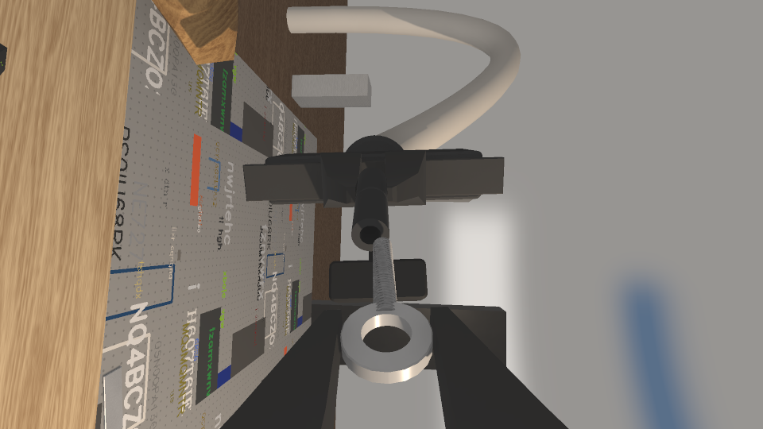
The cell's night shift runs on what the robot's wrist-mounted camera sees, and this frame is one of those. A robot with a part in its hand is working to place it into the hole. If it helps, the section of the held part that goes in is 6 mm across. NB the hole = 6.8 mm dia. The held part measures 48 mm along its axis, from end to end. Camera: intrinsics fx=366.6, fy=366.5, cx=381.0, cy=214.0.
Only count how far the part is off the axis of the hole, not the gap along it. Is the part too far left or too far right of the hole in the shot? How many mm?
Right, 3.7 mm

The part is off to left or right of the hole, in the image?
Right

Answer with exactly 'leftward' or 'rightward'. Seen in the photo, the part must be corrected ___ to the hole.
leftward

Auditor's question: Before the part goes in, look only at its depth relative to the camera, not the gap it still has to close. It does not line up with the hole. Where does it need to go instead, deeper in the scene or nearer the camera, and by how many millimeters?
Nearer the camera, 1.8 mm
